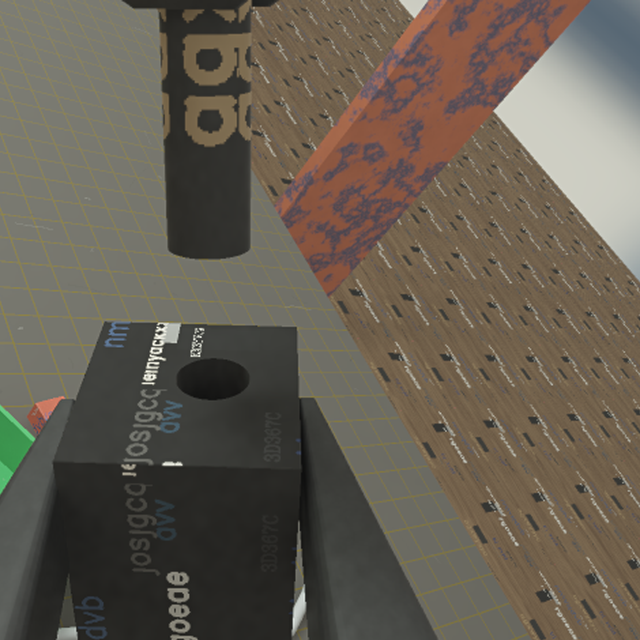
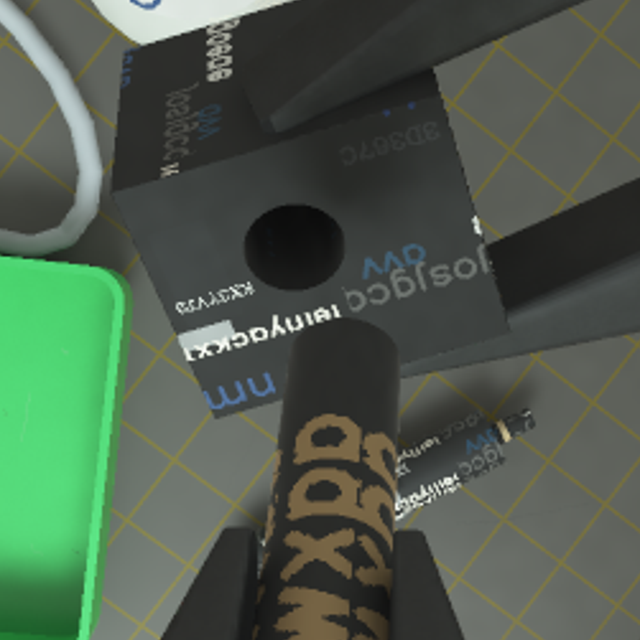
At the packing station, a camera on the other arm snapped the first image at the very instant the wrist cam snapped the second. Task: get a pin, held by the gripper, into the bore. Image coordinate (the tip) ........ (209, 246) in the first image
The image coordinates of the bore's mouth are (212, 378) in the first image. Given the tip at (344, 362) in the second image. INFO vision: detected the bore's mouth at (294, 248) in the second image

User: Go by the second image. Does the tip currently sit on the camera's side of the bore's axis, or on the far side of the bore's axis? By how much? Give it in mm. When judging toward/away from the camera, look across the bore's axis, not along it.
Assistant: camera's side, 1.0 mm
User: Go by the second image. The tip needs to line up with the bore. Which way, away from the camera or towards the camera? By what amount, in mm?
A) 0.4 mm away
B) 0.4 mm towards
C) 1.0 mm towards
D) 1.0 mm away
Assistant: D
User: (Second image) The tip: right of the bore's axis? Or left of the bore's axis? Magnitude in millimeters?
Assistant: right, 4.4 mm
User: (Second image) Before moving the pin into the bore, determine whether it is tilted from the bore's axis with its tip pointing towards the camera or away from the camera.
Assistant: towards
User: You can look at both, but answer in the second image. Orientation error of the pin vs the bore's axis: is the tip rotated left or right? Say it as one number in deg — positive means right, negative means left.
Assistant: 7
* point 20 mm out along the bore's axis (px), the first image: (211, 275)
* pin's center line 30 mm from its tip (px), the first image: (205, 37)
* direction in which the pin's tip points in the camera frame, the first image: [0.00, 0.92, 0.39]
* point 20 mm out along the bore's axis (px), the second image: (303, 338)
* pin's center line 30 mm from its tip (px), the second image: (328, 555)
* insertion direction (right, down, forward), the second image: [-0.14, -0.57, 0.81]
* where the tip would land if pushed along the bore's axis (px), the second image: (328, 237)
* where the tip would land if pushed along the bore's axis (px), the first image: (211, 393)
